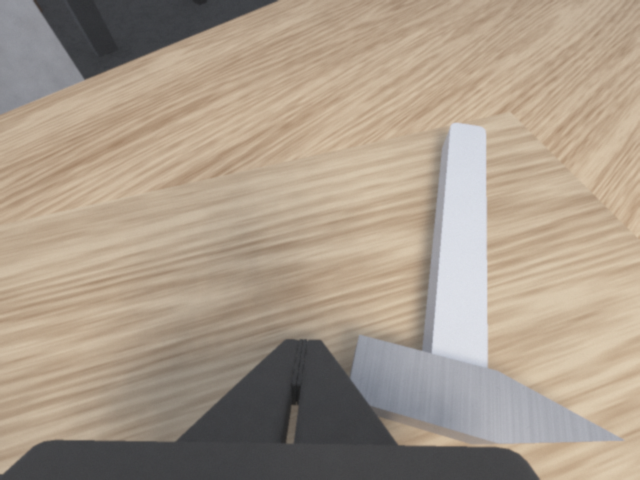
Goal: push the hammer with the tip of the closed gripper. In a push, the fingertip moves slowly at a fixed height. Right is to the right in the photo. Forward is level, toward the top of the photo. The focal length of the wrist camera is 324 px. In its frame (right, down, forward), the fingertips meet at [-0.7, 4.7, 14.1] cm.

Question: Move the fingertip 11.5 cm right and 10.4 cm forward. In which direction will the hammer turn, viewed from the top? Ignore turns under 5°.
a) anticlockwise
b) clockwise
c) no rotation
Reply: b

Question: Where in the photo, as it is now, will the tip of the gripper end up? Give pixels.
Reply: [496, 172]

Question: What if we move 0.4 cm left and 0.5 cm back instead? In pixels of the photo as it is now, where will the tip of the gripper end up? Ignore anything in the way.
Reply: [294, 358]
